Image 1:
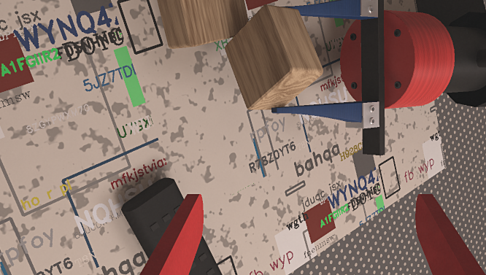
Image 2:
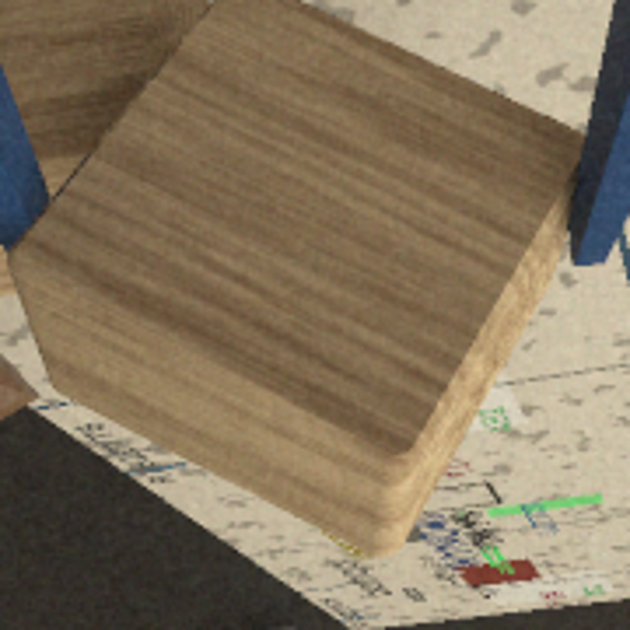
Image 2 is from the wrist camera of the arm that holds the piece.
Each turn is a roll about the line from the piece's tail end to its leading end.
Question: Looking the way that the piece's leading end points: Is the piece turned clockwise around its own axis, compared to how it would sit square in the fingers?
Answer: Yes
